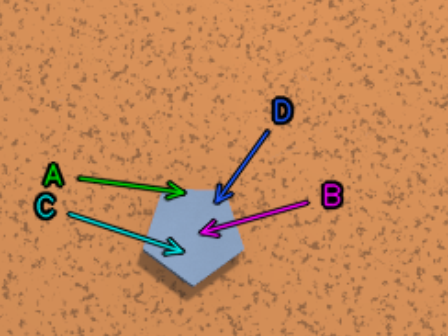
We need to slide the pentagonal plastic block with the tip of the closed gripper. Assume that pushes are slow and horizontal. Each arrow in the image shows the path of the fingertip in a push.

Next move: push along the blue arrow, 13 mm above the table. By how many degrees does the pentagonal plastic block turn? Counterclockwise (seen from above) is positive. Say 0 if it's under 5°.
0
